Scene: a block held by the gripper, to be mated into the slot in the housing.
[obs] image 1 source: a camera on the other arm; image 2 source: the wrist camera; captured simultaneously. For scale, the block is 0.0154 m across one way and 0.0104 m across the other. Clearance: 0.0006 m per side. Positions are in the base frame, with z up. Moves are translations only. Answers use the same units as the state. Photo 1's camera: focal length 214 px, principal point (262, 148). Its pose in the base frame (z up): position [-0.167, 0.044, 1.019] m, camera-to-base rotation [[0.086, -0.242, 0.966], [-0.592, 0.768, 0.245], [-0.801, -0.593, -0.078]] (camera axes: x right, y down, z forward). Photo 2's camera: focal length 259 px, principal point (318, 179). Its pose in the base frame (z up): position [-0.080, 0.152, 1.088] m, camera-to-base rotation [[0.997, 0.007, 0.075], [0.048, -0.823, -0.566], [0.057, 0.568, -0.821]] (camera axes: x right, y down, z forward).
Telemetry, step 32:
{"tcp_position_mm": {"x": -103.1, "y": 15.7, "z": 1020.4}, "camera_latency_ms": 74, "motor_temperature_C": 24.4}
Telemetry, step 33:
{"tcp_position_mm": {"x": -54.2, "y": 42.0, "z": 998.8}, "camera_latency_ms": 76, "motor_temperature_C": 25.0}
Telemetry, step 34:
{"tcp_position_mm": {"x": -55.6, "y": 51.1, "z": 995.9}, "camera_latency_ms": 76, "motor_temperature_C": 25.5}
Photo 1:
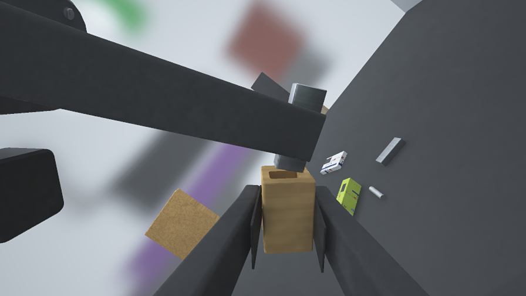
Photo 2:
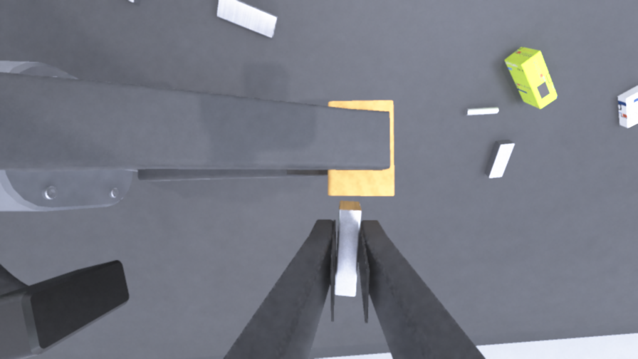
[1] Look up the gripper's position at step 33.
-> {"x": -54.2, "y": 42.0, "z": 998.8}
